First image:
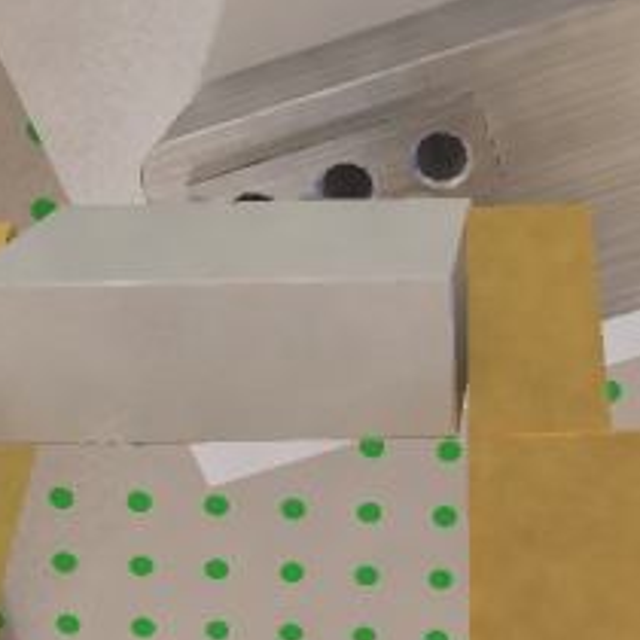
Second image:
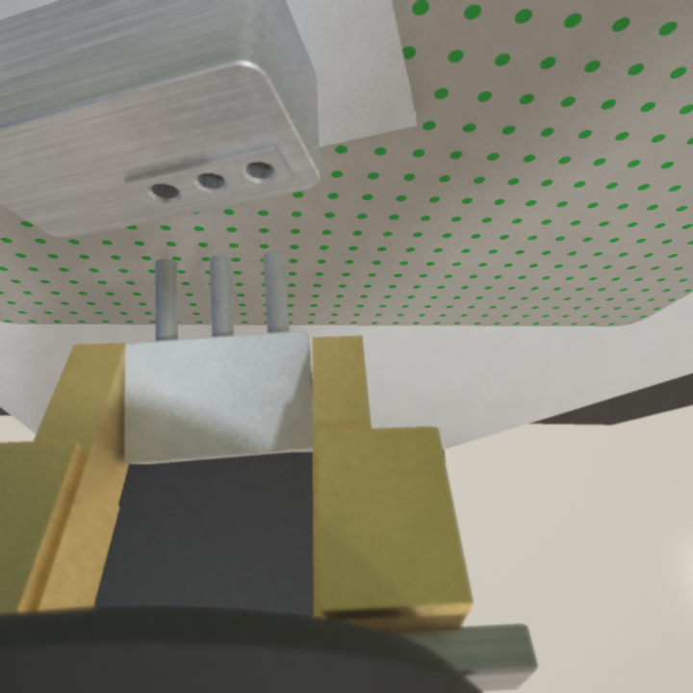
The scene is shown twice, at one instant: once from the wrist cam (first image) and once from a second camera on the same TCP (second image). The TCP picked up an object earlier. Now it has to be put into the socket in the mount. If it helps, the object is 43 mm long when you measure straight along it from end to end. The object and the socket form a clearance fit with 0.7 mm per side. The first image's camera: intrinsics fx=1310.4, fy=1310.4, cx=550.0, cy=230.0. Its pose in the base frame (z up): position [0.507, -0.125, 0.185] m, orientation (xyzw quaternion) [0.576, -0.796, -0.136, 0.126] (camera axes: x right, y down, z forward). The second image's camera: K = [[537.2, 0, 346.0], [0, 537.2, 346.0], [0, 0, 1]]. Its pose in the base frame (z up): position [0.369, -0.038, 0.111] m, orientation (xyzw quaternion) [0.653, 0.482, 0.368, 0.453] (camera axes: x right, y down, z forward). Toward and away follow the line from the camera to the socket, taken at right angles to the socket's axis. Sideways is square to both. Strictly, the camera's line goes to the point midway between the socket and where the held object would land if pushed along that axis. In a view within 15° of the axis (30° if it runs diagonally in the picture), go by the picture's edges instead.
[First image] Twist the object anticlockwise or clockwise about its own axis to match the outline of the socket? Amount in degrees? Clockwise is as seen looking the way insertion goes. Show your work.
Across its tip, its midline runs from (176, 217) to (442, 212)
Matched to the socket, that would run from (186, 254) to (435, 175)
So it's rolled about 17° clockwise
=> 17° anticlockwise
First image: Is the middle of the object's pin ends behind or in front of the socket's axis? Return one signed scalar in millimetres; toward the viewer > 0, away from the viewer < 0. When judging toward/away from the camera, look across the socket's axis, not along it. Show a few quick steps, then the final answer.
The first image: tip at (309, 215), socket at (346, 189)
The second image: tip at (220, 259), socket at (211, 183)
Let g be the gap along the axis, d the offset away from the first image's camera, and s the offset to the right in the first image
s ≈ -3.0 mm
In the first image it looks 3.8 mm out along the axis: 0.35 g + 0.94 d + 0.03 s = 3.8
In the second image it looks 16.1 mm out along the axis: 0.82 g - 0.57 d - 0.08 s = 16.1
Solving: g = 17.6 mm, d = -2.4 mm
=> 2.4
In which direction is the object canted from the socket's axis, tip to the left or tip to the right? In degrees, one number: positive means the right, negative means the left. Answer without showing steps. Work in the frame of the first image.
4
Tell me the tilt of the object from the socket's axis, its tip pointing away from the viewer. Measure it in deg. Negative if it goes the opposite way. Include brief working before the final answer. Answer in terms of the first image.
Tip at (309, 215)
30 mm back along its center line: (246, 305)
If it were straight, that would be at (264, 338)
The difference has a component of 25.2 px toward the viewer
At about 10.61 px/mm, that's 25.2 / 10.61 = 2.4 mm
Its back end leans asin(2.4 / 30) = 5° that way, so its tip points away from the viewer
=> 5
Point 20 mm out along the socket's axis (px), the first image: (327, 252)
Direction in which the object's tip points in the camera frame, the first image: [0.00, -0.27, 0.96]
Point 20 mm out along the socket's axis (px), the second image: (208, 261)
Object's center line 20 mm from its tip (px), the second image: (223, 346)
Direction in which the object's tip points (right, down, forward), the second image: [-0.08, -0.97, 0.22]
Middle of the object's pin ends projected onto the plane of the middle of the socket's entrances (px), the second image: (222, 191)
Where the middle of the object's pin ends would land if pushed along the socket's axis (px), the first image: (328, 163)
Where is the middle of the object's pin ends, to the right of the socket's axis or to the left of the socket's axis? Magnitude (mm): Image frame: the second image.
2.6 mm right
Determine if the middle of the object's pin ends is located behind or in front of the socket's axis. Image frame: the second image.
Behind
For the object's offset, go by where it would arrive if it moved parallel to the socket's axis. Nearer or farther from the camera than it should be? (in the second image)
farther
